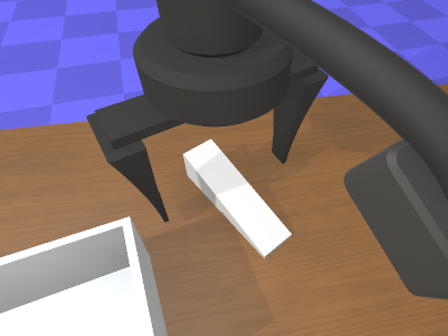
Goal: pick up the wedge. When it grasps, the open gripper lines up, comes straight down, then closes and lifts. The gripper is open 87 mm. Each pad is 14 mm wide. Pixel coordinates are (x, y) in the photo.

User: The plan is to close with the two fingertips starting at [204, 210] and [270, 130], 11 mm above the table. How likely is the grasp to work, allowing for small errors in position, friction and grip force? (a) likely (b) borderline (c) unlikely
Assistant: a
